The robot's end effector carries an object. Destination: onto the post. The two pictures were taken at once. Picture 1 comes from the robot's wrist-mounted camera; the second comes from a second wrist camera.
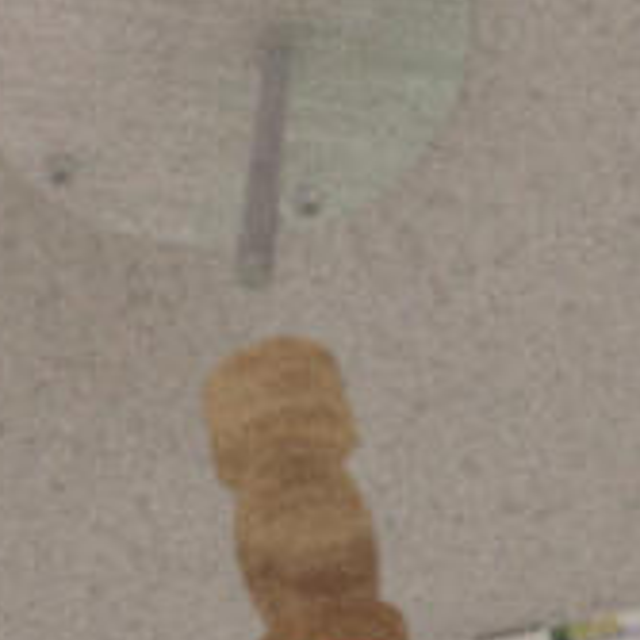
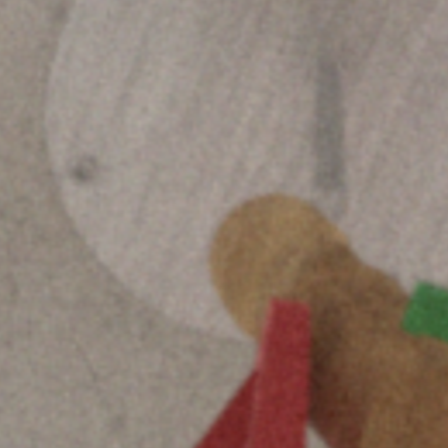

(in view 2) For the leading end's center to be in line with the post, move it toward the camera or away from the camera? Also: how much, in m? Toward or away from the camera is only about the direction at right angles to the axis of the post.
away, 0.006 m

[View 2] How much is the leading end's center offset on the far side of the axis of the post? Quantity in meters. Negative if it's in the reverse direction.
-0.006

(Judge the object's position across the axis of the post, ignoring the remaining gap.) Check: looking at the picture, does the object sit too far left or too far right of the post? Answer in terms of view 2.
Too far left

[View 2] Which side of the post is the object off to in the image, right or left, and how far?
Left, 7 mm

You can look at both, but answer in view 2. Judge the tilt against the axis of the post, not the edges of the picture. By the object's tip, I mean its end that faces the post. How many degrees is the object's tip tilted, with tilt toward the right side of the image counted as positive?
-16°

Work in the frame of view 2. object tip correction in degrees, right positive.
16

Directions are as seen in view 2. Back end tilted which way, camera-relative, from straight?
Toward the camera.

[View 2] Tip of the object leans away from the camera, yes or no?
Yes
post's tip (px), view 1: (252, 275)
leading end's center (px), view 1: (270, 381)
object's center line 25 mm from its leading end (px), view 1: (320, 602)
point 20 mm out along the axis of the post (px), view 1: (241, 376)
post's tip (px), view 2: (329, 205)
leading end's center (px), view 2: (272, 257)
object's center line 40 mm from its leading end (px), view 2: (384, 387)
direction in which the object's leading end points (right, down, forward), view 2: [-0.21, 0.00, 0.98]
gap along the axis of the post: 0.030 m
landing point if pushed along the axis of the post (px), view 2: (282, 165)
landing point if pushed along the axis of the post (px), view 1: (283, 226)
